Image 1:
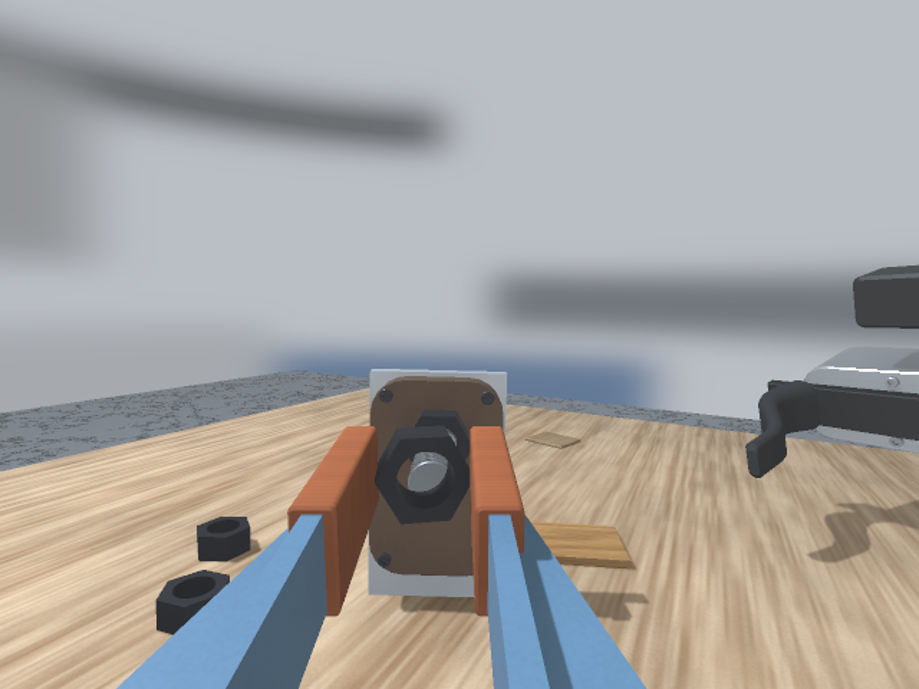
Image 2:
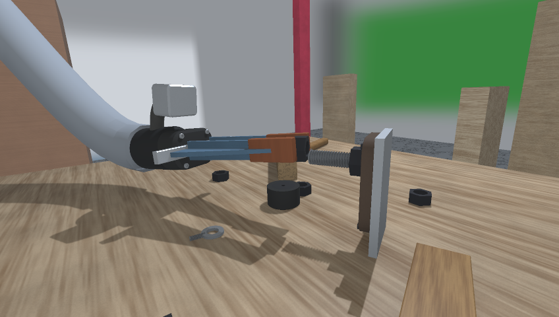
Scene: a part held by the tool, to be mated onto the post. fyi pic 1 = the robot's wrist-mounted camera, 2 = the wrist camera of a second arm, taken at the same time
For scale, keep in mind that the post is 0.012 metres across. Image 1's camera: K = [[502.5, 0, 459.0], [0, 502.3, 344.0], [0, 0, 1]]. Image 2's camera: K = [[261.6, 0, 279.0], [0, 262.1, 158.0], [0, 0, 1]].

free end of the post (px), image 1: (431, 484)
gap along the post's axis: 0.004 m
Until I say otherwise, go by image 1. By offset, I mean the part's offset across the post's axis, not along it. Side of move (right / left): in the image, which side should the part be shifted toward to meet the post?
Right
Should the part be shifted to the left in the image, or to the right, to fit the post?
It should be shifted to the right.
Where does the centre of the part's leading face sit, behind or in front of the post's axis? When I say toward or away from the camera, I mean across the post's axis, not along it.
in front
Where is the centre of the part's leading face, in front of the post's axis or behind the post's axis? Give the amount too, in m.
in front, 0.005 m
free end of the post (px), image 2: (310, 156)
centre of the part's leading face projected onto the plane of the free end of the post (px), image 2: (311, 149)
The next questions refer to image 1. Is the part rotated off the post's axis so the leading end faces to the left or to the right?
left
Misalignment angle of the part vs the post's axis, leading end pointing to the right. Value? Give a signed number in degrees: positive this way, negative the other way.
-11
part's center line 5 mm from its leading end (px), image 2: (301, 148)
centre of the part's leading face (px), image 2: (307, 148)
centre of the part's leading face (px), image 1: (420, 465)
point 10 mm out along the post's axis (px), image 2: (298, 155)
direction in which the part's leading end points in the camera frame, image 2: [0.95, 0.04, -0.30]
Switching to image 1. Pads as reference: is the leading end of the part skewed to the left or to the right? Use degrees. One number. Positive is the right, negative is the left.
-10
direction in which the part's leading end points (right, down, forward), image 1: [-0.18, -0.09, 0.98]
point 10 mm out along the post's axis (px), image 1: (428, 499)
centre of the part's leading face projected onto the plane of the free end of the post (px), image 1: (422, 460)
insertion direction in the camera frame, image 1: [0.01, -0.08, 1.00]
